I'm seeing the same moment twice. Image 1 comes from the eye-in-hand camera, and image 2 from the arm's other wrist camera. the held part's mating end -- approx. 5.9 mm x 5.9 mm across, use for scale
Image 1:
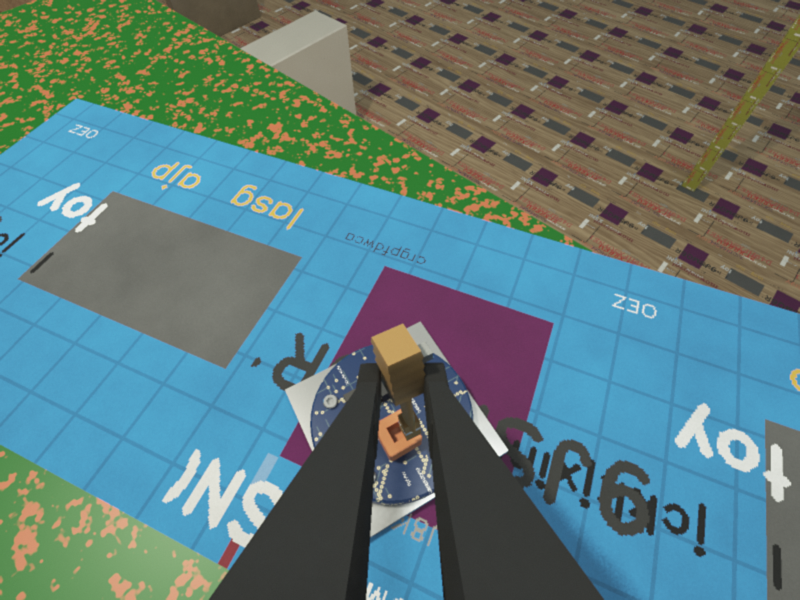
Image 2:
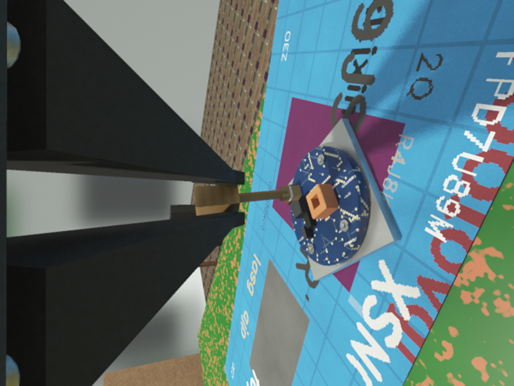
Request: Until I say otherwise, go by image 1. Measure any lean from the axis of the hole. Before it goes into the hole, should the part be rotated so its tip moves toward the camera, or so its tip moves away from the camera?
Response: It should be rotated so its tip moves away from the camera.
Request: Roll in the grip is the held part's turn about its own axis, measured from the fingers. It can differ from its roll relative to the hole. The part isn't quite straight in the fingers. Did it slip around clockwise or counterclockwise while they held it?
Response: It slipped around counterclockwise, 25.3 degrees.
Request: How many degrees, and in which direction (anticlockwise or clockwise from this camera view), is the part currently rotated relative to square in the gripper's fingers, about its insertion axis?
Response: 25.3°, anticlockwise
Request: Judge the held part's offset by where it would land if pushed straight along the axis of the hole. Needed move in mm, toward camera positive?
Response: -4 mm
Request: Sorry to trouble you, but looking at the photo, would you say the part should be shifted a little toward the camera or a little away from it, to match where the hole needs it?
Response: away
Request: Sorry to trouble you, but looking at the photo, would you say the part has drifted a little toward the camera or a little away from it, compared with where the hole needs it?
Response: toward
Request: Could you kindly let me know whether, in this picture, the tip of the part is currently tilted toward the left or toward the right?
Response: The tip is tilted toward the right.
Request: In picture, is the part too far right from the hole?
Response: Yes
